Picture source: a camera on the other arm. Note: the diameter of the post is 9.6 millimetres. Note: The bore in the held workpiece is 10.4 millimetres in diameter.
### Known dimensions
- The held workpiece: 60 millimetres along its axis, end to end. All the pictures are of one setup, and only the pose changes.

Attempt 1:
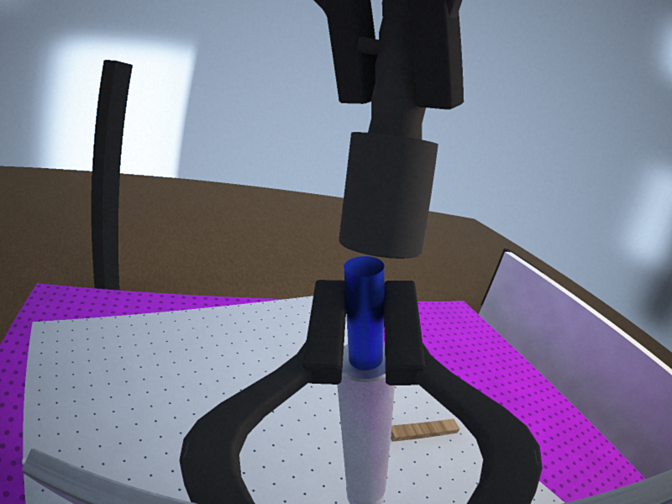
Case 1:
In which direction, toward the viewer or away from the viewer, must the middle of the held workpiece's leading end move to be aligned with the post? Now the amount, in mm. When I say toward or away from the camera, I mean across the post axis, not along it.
0.2 mm away
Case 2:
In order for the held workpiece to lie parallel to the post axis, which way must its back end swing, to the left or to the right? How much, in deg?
9° left
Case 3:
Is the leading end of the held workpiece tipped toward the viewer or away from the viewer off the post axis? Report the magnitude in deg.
13° toward
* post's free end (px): [364, 265]
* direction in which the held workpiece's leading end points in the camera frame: [-0.11, 0.96, 0.27]

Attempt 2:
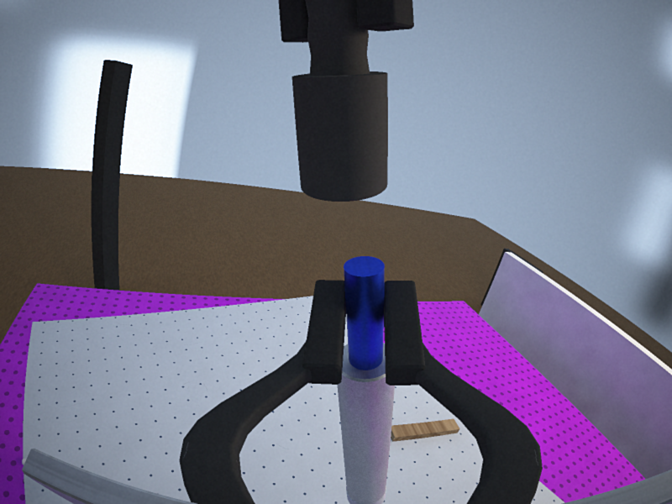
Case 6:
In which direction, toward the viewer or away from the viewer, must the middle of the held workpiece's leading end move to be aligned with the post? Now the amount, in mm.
3.1 mm toward
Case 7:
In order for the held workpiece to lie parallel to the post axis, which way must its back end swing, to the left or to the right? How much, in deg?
1° left
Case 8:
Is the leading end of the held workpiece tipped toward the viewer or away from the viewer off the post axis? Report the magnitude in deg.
3° away
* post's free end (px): [364, 265]
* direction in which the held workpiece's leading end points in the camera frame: [0.04, 0.86, 0.51]

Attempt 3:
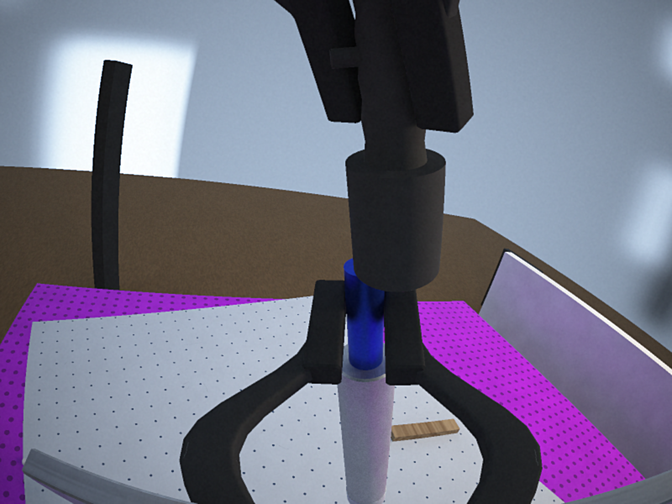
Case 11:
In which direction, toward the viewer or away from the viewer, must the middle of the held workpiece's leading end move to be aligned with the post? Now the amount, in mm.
4.0 mm away
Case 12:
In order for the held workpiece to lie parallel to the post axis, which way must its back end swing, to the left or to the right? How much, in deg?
1° right
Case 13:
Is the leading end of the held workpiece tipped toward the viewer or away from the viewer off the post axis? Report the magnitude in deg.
5° away
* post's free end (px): [364, 265]
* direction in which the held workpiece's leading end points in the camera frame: [0.09, 0.84, 0.54]

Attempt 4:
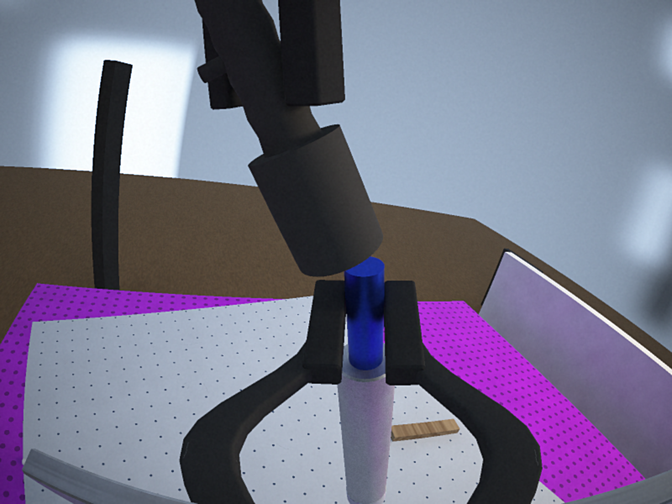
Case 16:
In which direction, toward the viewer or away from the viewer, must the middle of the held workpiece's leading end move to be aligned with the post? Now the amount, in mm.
5.8 mm away
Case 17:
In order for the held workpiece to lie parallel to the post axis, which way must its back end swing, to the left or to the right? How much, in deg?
19° right
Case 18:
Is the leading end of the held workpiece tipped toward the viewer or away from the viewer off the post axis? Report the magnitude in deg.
1° toward
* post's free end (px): [364, 265]
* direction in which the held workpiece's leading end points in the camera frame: [0.37, 0.83, 0.41]

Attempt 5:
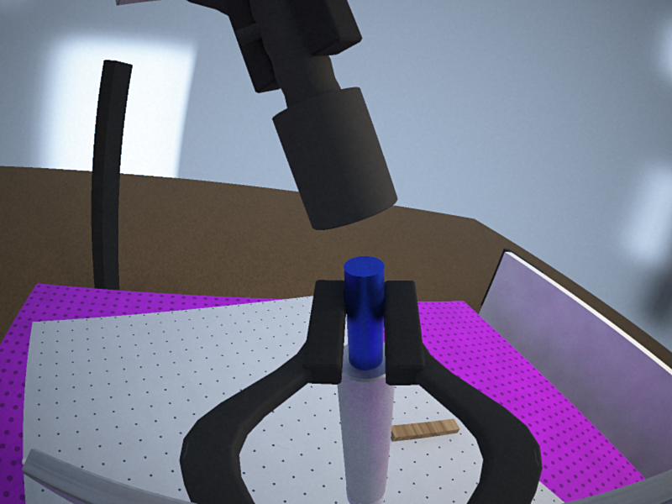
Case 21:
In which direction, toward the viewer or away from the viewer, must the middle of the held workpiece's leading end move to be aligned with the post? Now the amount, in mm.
2.4 mm away
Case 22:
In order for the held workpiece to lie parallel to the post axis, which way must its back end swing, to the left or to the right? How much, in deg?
17° right
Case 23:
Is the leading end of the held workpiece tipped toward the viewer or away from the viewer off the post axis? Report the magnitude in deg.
11° toward
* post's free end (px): [364, 265]
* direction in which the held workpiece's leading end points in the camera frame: [0.33, 0.91, 0.26]

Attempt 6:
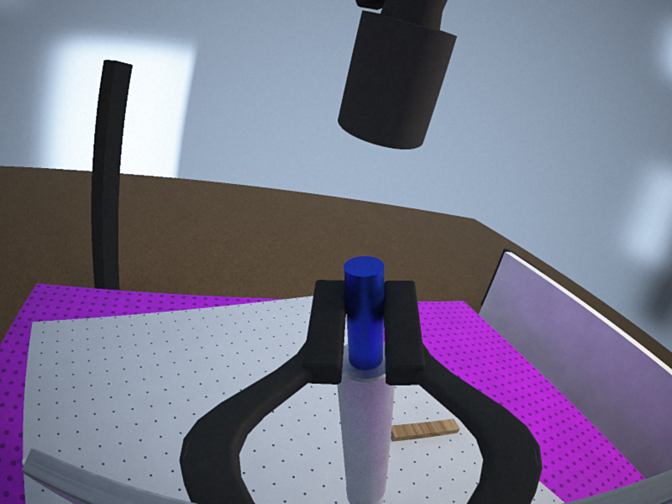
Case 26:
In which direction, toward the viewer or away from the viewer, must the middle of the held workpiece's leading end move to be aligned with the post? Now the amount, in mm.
5.4 mm toward
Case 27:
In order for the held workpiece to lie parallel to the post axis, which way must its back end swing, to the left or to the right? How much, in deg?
15° left
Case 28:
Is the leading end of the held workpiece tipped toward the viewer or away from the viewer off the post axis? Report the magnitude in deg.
11° away
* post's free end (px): [364, 265]
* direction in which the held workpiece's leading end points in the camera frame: [-0.19, 0.76, 0.63]

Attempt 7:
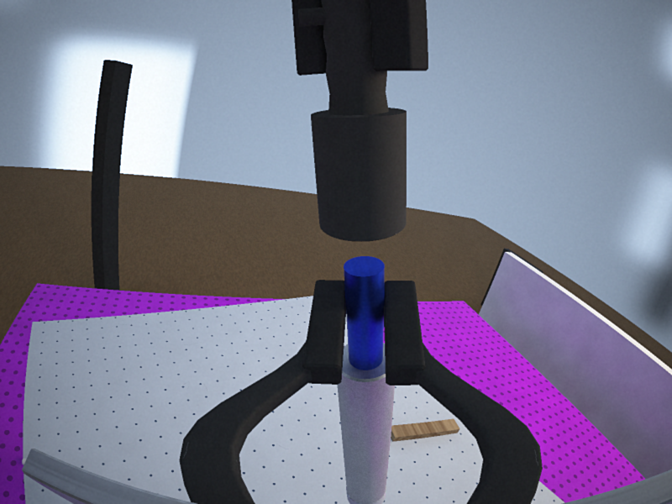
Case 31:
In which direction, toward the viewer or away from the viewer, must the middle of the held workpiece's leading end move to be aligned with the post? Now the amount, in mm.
0.0 mm
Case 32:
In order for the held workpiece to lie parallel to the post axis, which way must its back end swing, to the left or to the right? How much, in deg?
0°
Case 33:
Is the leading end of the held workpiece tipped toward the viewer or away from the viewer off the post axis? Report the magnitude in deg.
0°
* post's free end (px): [364, 265]
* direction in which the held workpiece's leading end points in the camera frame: [0.06, 0.88, 0.46]

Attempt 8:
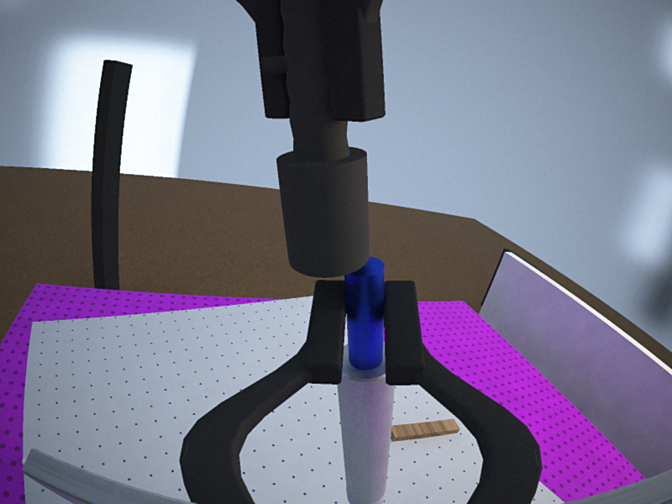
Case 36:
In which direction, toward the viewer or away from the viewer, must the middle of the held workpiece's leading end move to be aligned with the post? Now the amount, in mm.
1.6 mm toward
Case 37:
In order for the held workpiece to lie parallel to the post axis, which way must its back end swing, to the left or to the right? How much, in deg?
0°
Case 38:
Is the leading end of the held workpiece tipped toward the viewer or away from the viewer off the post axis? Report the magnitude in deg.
0°
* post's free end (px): [364, 265]
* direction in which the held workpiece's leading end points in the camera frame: [0.06, 0.88, 0.47]
